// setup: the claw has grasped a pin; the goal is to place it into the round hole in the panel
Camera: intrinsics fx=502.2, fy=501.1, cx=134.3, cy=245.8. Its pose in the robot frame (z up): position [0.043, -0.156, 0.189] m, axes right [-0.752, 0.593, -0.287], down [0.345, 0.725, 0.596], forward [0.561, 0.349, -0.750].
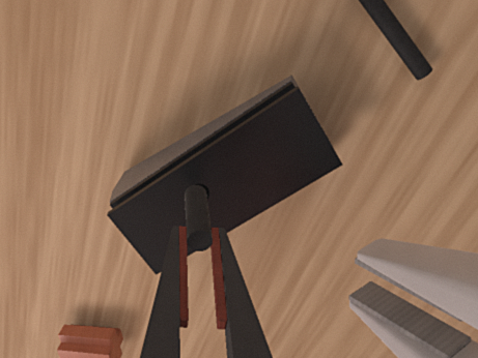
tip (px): (195, 194)
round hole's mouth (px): (199, 193)
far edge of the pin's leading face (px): (196, 204)
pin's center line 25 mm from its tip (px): (199, 232)
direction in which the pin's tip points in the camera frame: [0.06, -0.56, 0.83]
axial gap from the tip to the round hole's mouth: 9 mm
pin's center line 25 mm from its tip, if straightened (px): (199, 225)
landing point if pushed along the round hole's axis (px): (194, 184)
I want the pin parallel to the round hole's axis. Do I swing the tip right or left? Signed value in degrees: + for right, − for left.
-1
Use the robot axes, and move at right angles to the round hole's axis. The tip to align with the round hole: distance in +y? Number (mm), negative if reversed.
4
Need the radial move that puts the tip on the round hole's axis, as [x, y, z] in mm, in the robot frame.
[0.5, 3.9, 0.1]
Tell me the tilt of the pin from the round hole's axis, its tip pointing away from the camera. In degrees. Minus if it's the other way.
-6
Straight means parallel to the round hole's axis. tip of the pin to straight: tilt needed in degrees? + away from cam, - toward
+6°
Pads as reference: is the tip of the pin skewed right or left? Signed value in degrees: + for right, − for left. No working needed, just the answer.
0
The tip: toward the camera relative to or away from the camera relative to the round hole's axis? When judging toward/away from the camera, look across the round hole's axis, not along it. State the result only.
toward
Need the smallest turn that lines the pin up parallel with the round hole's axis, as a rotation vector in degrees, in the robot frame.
[5, -3, 1]
